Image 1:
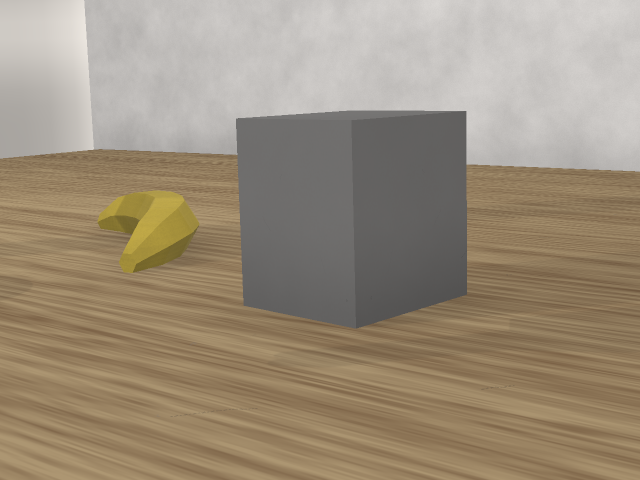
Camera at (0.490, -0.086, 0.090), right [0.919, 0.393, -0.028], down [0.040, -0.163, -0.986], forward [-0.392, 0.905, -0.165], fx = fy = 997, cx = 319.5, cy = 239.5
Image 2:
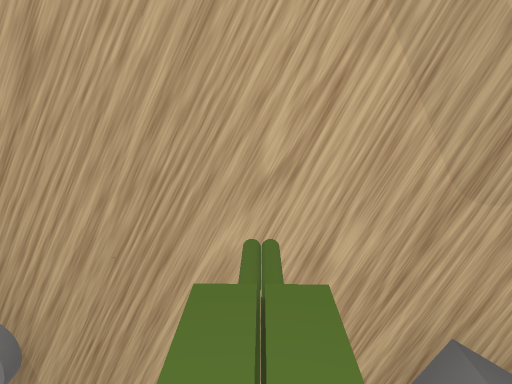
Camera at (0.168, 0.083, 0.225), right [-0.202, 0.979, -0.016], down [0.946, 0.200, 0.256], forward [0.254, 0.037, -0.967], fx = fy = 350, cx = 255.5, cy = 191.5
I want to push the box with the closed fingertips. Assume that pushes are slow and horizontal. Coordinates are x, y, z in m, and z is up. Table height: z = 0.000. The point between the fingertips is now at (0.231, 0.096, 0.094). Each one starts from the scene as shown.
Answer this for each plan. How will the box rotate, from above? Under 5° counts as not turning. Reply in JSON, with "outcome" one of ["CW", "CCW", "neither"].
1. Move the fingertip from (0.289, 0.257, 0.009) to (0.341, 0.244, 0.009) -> {"outcome": "CCW"}
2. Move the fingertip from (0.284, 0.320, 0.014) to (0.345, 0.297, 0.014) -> {"outcome": "CW"}
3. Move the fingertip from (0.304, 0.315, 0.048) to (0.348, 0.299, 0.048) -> {"outcome": "CW"}
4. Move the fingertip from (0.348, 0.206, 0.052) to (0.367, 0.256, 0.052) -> {"outcome": "CCW"}
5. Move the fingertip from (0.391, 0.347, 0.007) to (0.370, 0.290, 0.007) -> {"outcome": "CW"}
